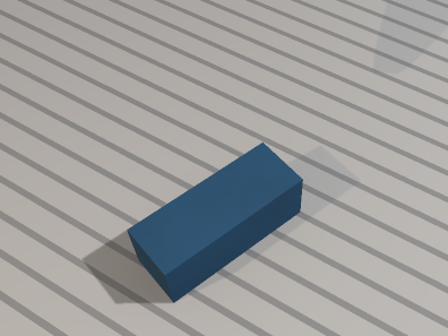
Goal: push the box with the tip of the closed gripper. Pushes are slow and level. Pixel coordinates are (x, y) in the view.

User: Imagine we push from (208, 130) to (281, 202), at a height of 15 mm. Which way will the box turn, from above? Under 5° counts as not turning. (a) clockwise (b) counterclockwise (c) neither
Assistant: a
